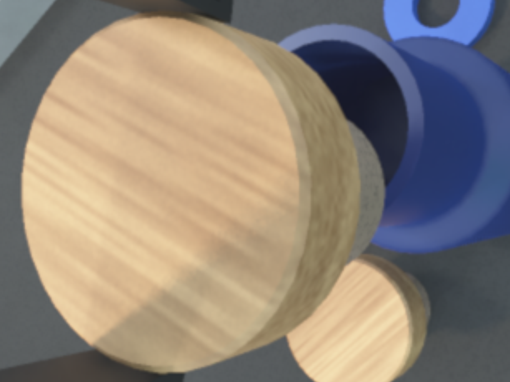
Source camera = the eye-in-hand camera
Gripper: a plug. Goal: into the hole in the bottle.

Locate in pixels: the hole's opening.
(323, 129)
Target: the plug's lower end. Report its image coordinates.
(305, 193)
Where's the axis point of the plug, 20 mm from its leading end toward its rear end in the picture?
(246, 193)
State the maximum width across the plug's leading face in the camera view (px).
168
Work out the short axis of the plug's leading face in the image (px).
150
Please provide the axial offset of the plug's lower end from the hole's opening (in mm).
7.2
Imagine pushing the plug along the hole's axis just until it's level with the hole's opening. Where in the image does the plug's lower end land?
(322, 193)
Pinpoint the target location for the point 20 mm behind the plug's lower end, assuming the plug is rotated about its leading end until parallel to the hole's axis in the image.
(246, 193)
